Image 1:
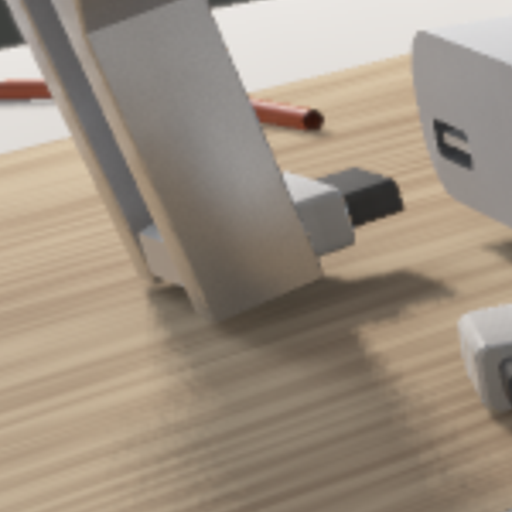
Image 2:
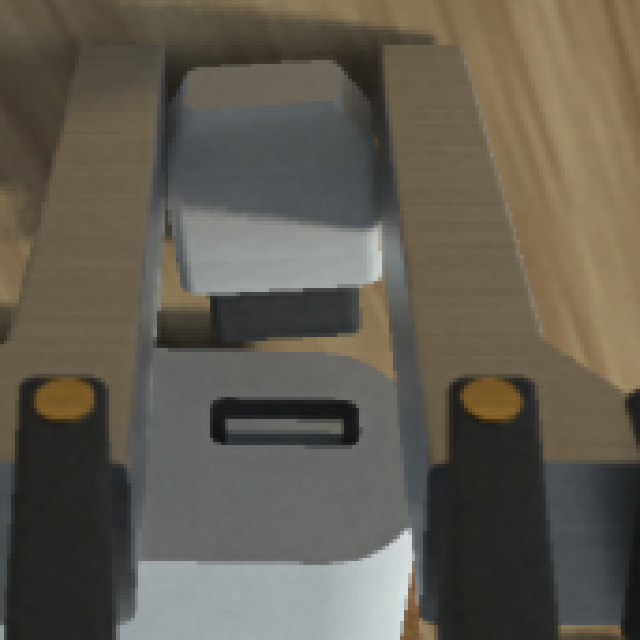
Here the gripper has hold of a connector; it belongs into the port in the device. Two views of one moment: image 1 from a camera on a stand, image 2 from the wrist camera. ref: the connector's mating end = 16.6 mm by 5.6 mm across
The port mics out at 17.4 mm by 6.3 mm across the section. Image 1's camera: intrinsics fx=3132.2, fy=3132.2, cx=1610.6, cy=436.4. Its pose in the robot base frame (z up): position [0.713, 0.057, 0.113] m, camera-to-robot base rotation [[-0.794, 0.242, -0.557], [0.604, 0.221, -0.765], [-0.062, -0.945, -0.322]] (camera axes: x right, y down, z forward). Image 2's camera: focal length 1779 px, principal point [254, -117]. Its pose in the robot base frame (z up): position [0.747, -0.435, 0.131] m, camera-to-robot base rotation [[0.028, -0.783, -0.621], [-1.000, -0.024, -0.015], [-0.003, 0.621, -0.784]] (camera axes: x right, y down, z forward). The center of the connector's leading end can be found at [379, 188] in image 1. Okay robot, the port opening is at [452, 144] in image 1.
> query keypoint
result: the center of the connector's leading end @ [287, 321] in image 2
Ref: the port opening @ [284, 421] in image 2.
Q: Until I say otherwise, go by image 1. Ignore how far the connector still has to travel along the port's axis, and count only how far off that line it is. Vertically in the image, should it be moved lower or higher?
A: Higher
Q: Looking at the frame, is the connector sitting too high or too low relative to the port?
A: Too low
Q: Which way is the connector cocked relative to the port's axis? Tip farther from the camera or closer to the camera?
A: Farther
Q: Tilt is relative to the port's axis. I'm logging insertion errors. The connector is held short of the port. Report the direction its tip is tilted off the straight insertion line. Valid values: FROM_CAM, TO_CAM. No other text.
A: FROM_CAM
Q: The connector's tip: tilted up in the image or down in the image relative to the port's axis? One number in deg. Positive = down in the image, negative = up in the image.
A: -7
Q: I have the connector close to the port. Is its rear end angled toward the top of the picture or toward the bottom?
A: Bottom
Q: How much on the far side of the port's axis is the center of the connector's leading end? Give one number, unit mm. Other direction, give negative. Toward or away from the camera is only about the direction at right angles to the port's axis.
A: 1
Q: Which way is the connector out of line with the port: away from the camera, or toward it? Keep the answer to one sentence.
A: It is out of line away from the camera.
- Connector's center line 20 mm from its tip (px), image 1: [255, 229]
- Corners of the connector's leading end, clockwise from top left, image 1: [352, 164], [396, 178], [407, 212], [363, 198]
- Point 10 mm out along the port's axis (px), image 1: [388, 156]
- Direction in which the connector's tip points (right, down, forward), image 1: [0.71, -0.36, 0.60]
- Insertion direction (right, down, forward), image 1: [0.79, -0.24, 0.56]
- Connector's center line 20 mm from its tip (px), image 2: [273, 188]
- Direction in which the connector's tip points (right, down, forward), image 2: [0.08, 0.84, 0.53]
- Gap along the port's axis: 12 mm
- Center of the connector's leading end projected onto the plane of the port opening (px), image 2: [283, 387]
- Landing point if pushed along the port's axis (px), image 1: [458, 173]
